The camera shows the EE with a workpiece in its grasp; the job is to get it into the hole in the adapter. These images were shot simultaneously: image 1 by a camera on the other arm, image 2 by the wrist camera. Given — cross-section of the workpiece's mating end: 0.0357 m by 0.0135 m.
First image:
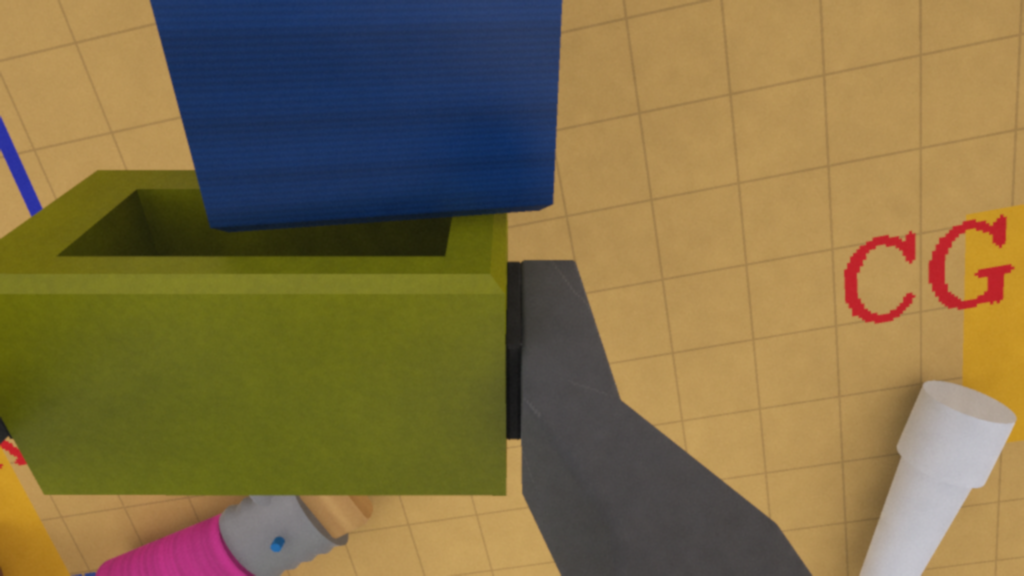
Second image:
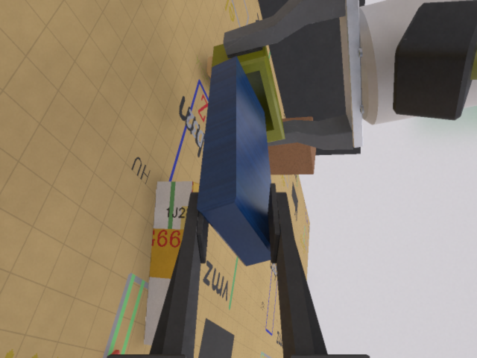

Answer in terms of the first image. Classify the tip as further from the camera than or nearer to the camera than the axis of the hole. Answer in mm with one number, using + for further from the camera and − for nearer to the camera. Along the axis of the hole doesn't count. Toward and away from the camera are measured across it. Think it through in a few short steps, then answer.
The first image: tip at (388, 199), hole at (275, 219)
The second image: tip at (239, 89), hole at (252, 105)
Let g be the gap along the axis, d the offset away from the first image's camera, and s the offset to the right in the first image
s ≈ 12.5 mm
In the first image it looks 0.2 mm out along the axis: 0.91 g + 0.41 d - 0.04 s = 0.2
In the second image it looks -6.6 mm across the axis (right is positive): -0.88 d - 0.47 s = -6.6
Solving: g = 0.4 mm, d = 0.8 mm
Answer: 0.8

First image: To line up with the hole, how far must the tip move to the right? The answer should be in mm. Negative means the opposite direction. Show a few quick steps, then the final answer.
Tip at (388, 199), hole at (275, 219)
Gap along the axis ≈ 0.3 mm
Pushed straight in, it lands at (388, 202)
Its miss has a component of 114.1 px to the right
Scale that way ≈ 9.15 px/mm
Offset = 114.1 / 9.15 = 12.5 mm
Answer: -12.5

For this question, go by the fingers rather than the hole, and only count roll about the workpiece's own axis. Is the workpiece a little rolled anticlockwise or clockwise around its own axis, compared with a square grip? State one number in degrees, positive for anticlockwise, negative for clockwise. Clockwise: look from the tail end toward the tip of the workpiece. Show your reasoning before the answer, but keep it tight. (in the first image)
Across its tip, its midline runs from (237, 209) to (529, 190)
Square in the fingers, that would run from (261, 183) to (527, 218)
So it's rolled about 25° anticlockwise
Answer: 25

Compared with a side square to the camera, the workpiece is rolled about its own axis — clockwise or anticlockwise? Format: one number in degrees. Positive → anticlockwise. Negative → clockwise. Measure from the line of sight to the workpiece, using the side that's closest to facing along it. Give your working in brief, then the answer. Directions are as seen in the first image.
Across its tip, its midline runs from (237, 209) to (529, 190)
Square to the camera, that would run from (237, 211) to (528, 189)
So it's rolled about 2° clockwise
Answer: -2

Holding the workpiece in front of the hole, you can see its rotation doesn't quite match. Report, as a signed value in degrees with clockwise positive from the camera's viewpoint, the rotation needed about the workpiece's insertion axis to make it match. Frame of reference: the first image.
+10 degrees

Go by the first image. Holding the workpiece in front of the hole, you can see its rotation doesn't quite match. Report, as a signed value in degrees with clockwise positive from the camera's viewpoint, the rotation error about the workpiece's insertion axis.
-10 degrees

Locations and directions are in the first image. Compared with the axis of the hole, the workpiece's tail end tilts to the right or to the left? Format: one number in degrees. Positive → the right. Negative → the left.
0
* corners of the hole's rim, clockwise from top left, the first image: (56, 256), (136, 189), (457, 189), (445, 256)
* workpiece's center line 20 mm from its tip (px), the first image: (369, 15)
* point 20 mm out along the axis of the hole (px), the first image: (235, 27)
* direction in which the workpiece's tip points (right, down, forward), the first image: [-0.01, 0.84, 0.54]
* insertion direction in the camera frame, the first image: [0.00, 0.85, 0.53]
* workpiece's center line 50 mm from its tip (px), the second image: (240, 149)
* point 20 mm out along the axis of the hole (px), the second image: (254, 127)
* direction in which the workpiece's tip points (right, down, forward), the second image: [0.00, -0.70, 0.72]
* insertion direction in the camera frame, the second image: [0.00, -0.70, 0.71]
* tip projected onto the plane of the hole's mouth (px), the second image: (239, 89)

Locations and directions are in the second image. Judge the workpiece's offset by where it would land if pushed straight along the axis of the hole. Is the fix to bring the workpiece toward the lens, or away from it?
Away from the lens, 10.4 mm.

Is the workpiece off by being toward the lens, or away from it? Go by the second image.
Toward the lens, 10.4 mm.

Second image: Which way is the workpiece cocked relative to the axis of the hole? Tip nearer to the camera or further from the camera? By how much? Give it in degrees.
further, 1 degree

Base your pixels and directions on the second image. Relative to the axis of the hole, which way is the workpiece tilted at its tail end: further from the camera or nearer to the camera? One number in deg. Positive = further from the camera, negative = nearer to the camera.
-1
